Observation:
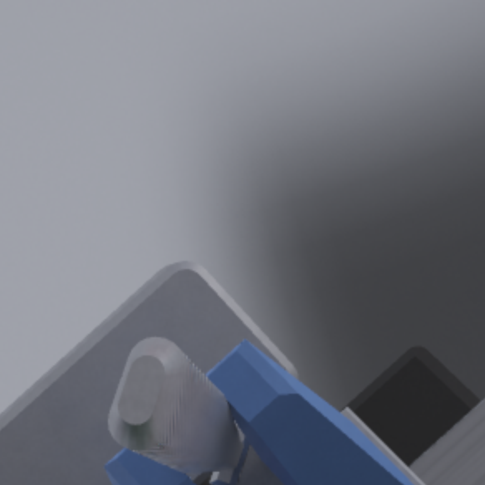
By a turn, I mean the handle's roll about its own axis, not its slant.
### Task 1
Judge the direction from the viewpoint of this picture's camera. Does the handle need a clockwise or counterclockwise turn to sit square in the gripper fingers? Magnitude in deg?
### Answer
29° clockwise
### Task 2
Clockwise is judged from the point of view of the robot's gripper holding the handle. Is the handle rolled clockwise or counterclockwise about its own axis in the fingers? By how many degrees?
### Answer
29° clockwise
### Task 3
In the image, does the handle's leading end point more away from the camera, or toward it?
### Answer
toward
